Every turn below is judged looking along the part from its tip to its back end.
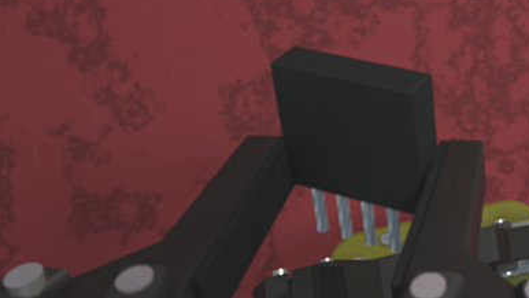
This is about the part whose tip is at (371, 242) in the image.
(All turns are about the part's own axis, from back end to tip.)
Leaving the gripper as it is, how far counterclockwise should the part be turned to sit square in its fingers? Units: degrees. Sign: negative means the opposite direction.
-17
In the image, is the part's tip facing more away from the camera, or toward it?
away
